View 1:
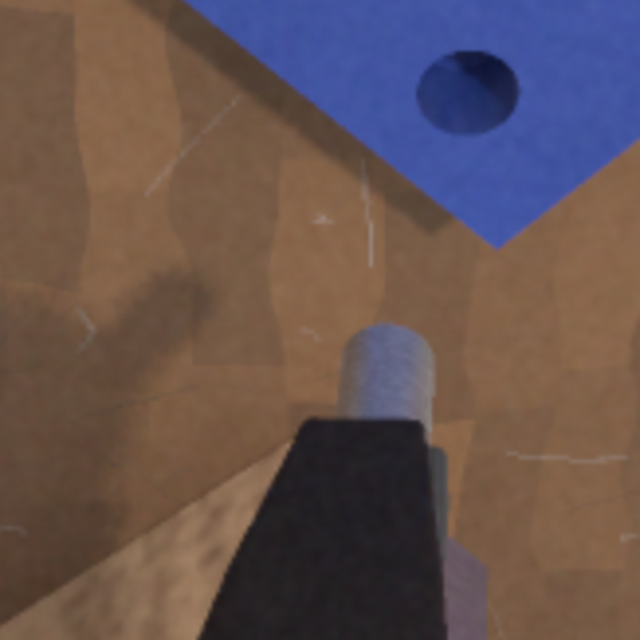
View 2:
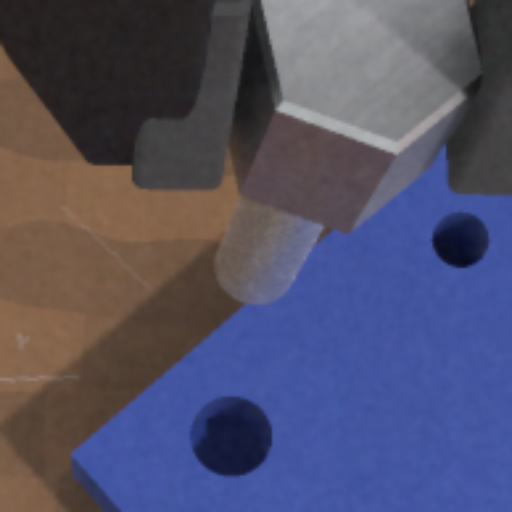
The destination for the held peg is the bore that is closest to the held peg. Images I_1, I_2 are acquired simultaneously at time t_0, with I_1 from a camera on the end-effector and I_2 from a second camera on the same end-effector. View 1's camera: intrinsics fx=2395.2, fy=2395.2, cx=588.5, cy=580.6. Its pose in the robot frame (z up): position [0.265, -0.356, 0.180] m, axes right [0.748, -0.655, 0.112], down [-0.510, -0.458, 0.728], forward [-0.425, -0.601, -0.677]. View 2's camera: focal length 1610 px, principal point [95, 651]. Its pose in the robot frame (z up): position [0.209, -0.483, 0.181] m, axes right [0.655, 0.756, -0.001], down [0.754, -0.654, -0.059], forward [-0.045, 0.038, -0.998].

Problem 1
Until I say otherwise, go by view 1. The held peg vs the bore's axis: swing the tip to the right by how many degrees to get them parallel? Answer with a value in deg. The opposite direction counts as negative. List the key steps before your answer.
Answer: Tip at [387, 362]
10 mm back along its center line: [381, 445]
If it were straight, that would be at [395, 455]
The difference has a component of 12.9 px to the left
At about 13.99 px/mm, that's 12.9 / 13.99 = 0.9 mm
Its back end leans asin(0.9 / 10) = 5° that way, so its tip points to the right
Answer: -5

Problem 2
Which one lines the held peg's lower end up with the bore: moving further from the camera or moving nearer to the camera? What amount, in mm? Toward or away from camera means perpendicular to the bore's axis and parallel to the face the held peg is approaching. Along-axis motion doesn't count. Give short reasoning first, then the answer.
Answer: View 1: tip at [387, 362], bore at [468, 93]
View 2: tip at [254, 266], bore at [231, 436]
Let g be the gap along the axis, d the offset away from view 1's camera, and s the offset to the right in view 1
s ≈ -8.6 mm
In view 1 it looks 18.7 mm out along the axis: 0.58 g + 0.81 d + 0.03 s = 18.7
In view 2 it looks -4.0 mm across the axis (right is positive): -0.9 d + 0.43 s = -4.0
Solving: g = 32.2 mm, d = 0.3 mm
Answer: 0.3 mm nearer

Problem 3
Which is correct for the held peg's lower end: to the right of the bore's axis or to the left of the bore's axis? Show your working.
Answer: Tip at [387, 362], bore at [468, 93]
Gap along the axis ≈ 32.0 mm
Pushed straight in, it lands at [366, 107]
Its miss has a component of 102.3 px to the left
Scale that way ≈ 11.96 px/mm
Offset = 102.3 / 11.96 = 8.6 mm
Answer: Left
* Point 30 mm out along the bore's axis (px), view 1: [499, 329]
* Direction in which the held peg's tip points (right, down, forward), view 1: [-0.02, -0.66, 0.75]
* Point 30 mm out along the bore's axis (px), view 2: [260, 369]
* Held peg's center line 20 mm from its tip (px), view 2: [307, 160]
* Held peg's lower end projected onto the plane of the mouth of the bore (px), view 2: [224, 356]

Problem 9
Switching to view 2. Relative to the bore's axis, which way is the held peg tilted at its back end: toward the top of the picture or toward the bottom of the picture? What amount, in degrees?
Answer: 5° up

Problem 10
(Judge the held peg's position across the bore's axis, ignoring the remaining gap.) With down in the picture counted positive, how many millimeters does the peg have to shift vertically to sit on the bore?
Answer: 8.5 mm

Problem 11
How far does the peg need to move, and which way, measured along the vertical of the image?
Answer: 8.5 mm toward the bottom
